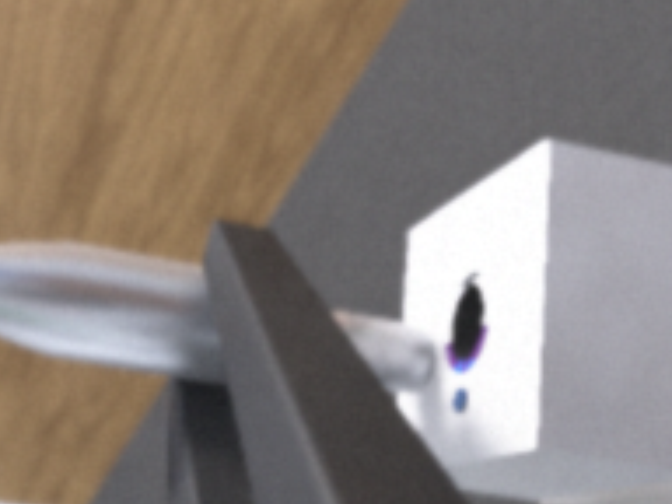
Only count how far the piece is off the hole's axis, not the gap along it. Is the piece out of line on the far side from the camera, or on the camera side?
On the far side from the camera, 6.3 mm.
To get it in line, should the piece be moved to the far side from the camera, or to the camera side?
To the camera side, 6.3 mm.
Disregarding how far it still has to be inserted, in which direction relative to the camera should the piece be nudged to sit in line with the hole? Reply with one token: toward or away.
toward
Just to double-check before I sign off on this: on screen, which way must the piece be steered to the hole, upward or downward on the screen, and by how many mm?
Upward, 3.6 mm
